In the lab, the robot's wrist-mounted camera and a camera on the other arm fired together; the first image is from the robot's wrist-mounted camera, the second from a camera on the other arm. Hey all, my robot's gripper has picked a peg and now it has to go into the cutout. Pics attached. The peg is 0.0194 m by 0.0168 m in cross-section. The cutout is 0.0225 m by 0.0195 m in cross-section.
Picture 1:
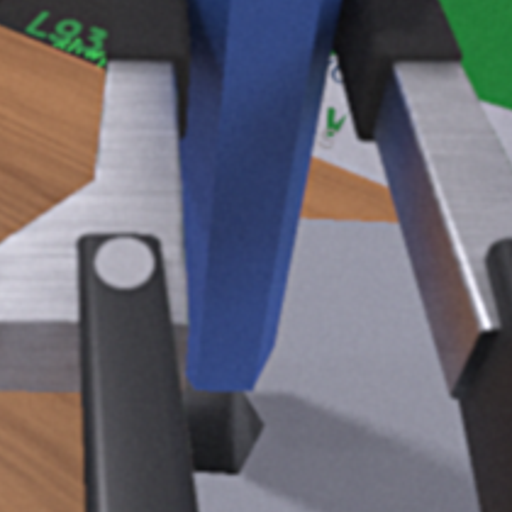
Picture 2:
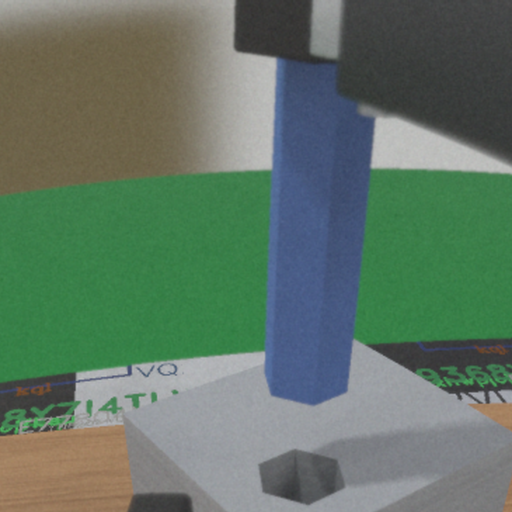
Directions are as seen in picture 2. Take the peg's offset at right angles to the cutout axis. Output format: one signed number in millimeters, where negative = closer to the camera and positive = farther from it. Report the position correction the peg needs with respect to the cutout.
-1.9
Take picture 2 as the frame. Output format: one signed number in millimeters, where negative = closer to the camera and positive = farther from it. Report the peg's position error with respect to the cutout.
1.9
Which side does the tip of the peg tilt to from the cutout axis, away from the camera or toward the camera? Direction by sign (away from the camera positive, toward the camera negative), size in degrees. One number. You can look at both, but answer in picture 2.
2
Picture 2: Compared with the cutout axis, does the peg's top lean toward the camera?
Yes
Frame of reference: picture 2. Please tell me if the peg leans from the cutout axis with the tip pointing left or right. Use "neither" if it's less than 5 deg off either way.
neither
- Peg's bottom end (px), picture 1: [220, 344]
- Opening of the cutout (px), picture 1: [206, 421]
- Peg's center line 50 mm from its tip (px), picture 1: [242, 160]
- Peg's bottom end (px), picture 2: [305, 382]
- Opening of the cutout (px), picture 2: [301, 475]
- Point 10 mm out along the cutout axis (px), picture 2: [302, 440]
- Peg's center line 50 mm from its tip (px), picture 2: [320, 159]
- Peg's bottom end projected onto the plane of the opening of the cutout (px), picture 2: [302, 470]
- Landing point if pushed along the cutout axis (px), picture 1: [213, 415]
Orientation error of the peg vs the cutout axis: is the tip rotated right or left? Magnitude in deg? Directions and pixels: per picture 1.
0 deg
